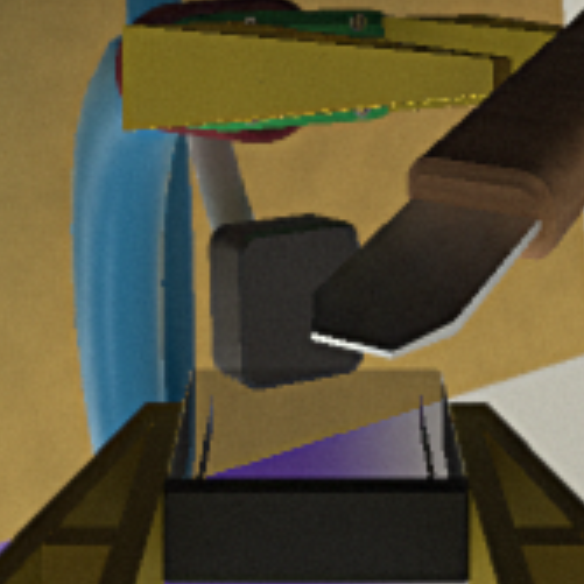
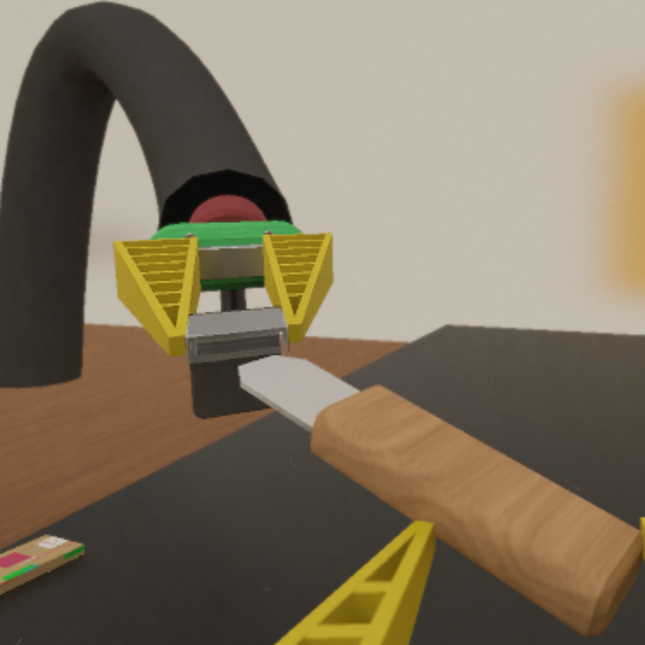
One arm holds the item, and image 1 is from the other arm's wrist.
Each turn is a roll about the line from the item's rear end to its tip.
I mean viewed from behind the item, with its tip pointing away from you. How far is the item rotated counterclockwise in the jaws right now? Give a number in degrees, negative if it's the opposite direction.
-23
